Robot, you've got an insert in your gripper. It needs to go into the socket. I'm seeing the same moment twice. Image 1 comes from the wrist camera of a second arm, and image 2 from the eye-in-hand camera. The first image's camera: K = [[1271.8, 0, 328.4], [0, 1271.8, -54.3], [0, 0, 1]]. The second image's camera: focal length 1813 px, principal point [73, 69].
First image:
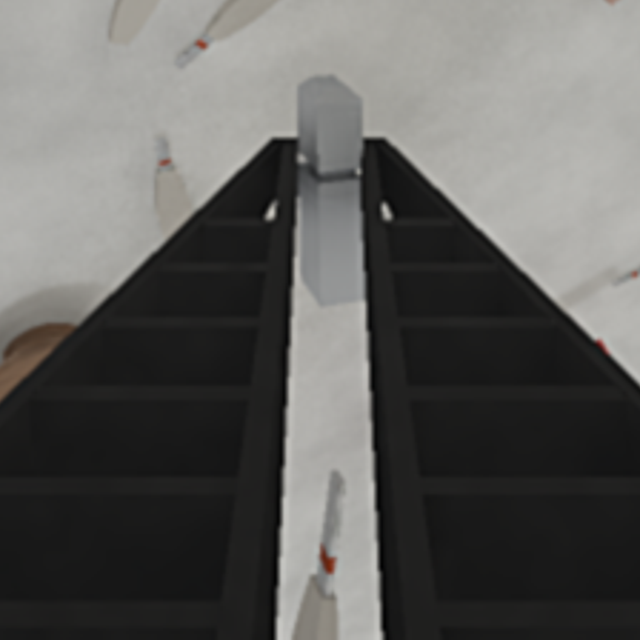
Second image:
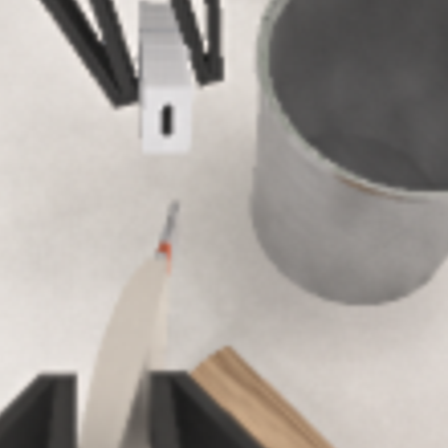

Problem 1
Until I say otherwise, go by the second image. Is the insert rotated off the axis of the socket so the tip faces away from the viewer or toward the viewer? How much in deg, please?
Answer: 4 deg away

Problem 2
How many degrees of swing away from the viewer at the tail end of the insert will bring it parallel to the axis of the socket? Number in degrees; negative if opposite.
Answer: 4

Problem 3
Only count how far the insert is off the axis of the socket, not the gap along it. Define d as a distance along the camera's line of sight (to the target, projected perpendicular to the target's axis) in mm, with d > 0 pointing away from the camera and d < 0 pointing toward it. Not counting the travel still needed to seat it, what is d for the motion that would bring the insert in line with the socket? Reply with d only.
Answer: 1.1

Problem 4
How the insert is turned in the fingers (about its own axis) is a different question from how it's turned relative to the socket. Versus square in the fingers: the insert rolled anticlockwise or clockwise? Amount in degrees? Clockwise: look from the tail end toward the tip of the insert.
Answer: Can't tell exactly from this view: probably between 15 deg clockwise and 17 deg anticlockwise. A closer look or another angle would help.

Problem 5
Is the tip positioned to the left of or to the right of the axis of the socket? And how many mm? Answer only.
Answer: 0.1 mm right

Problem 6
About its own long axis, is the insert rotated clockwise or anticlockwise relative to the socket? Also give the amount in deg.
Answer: Unclear from this view: probably between 21 deg clockwise and 11 deg anticlockwise. A closer look or another angle would help.

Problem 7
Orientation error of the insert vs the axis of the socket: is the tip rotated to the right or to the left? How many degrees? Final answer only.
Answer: 9 deg right

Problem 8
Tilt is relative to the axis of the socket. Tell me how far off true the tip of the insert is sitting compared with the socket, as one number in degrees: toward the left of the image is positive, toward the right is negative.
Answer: -9°

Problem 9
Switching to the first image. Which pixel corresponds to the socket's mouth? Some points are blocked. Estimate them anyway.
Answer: [332, 290]

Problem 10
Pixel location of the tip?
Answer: [338, 477]

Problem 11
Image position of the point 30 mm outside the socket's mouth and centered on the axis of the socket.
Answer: [336, 536]

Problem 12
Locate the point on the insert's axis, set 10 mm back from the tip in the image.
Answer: [327, 562]

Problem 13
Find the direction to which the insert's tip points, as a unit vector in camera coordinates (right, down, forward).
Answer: [0.13, -0.99, -0.05]

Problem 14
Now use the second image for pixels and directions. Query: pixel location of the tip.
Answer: [176, 217]

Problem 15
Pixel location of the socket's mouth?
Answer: [167, 120]

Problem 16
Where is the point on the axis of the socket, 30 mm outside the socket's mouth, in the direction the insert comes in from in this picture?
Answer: [179, 272]

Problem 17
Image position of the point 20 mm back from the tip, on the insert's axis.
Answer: [146, 324]

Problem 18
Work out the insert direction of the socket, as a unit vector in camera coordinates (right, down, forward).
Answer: [0.01, -0.43, 0.90]

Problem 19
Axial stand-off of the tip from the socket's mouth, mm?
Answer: 22.0 mm

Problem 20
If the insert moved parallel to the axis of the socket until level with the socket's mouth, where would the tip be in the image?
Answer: [167, 111]

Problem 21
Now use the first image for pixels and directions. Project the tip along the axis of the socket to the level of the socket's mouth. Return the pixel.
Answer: [335, 294]

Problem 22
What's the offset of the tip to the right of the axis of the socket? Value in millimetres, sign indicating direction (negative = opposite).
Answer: 0.3
